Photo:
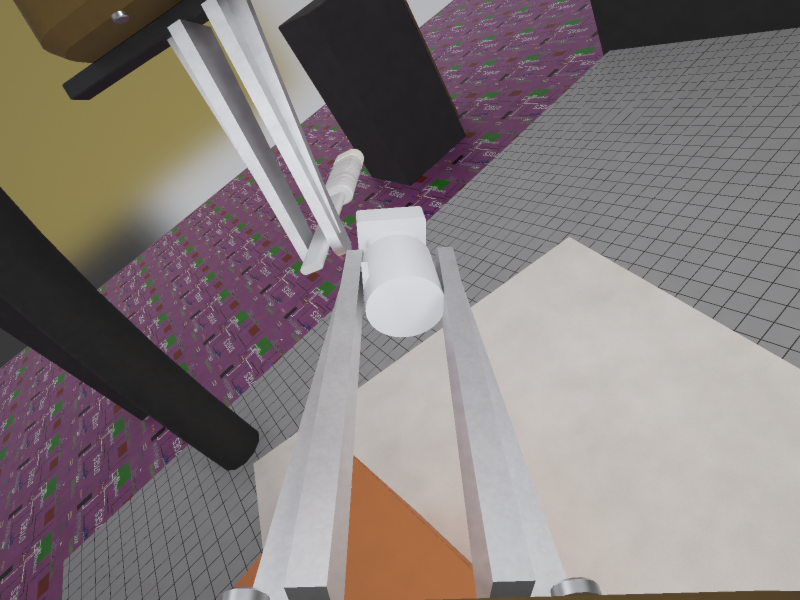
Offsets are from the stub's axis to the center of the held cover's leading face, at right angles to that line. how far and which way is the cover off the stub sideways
21.7 mm right
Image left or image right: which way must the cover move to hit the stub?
Image left
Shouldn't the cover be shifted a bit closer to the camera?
No
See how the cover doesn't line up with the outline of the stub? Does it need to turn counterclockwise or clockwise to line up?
counterclockwise
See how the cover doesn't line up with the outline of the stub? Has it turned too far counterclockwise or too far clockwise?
clockwise
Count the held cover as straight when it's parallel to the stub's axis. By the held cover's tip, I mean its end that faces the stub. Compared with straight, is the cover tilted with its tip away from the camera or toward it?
It's tilted with its tip away from the camera.
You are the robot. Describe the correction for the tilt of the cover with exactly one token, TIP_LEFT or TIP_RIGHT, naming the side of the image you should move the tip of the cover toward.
TIP_RIGHT
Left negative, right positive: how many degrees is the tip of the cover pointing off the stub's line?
-8°
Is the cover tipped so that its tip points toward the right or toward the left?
Its tip points toward the left.
